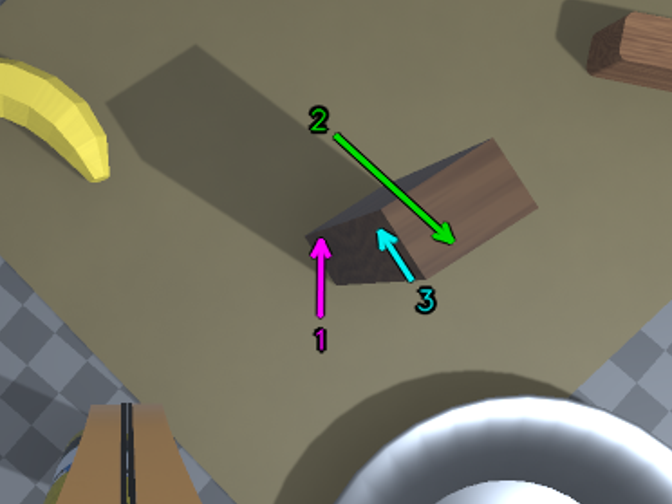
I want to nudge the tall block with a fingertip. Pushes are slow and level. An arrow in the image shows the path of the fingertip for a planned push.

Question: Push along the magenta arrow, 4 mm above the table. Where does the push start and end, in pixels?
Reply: From [320, 315] to [321, 241]

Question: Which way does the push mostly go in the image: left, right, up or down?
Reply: up

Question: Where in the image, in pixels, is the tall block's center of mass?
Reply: [400, 224]

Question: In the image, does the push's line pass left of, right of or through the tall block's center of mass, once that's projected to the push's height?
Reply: Left of it

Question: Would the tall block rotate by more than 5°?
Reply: Yes
